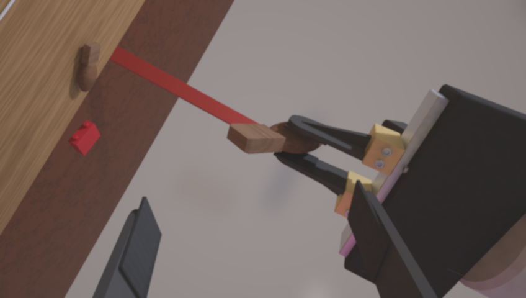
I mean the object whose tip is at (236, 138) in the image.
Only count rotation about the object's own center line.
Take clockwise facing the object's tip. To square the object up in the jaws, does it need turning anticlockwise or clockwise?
Clockwise
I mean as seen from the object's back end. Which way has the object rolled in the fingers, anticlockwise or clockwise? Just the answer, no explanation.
Clockwise
